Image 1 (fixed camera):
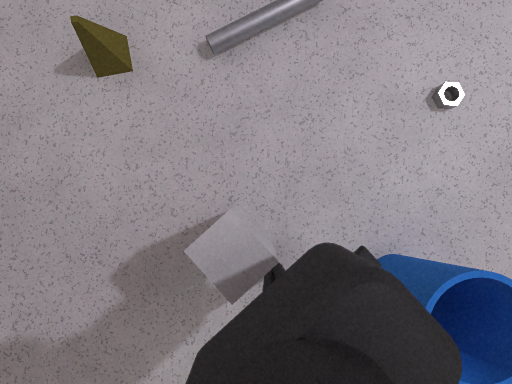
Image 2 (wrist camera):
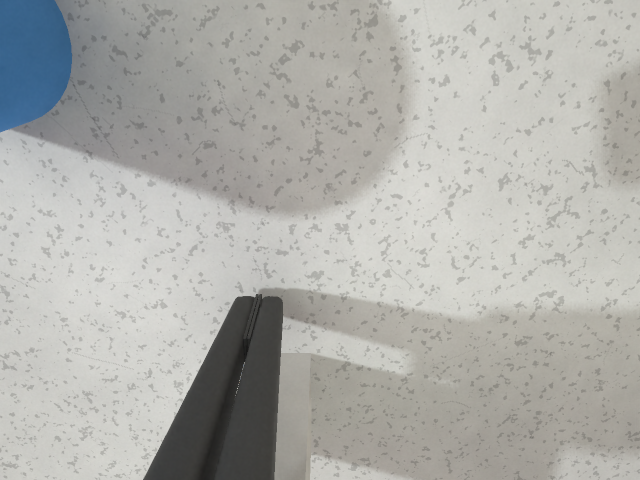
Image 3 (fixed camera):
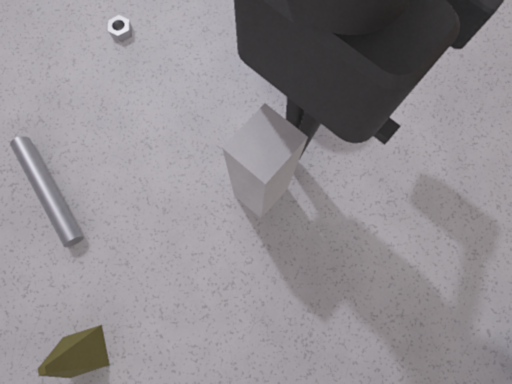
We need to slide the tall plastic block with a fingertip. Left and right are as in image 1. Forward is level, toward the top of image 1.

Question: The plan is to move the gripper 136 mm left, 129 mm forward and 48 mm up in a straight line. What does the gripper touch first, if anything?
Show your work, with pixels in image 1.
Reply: Path of the gripper's tip: (273, 269) to (78, 95)
Height above the table: 6 mm to 54 mm
After 16 mm, a finger hits the tall plastic block at (260, 278).
Answer: The tall plastic block
